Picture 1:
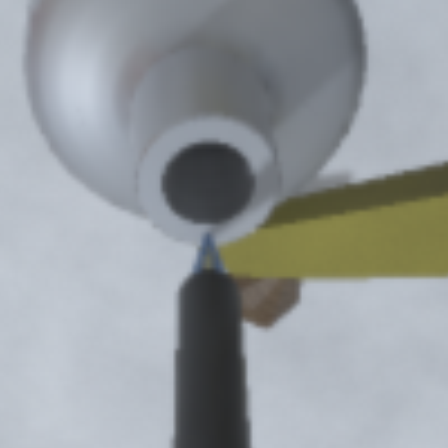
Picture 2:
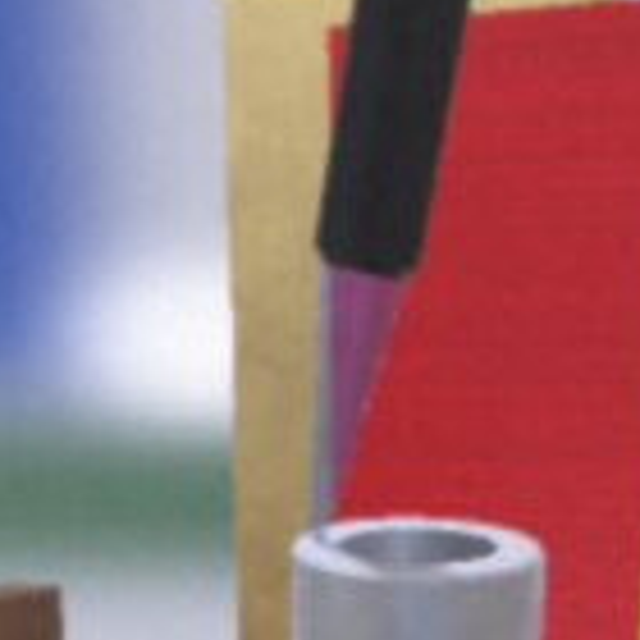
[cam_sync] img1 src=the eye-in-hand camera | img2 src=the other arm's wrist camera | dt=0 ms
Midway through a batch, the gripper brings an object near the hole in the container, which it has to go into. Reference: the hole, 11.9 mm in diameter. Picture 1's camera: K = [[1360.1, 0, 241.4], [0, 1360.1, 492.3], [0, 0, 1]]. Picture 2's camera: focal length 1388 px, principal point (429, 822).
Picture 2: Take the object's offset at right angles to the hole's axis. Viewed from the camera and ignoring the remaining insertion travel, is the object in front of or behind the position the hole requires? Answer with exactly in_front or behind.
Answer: behind
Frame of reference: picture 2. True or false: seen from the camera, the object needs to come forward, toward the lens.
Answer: True
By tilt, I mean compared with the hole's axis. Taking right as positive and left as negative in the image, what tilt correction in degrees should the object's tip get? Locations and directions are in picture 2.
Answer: 10°
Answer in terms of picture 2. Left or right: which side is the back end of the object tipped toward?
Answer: Right
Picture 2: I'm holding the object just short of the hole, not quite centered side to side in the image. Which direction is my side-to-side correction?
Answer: Rightward.
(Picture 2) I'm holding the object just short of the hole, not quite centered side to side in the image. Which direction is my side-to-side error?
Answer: Leftward.
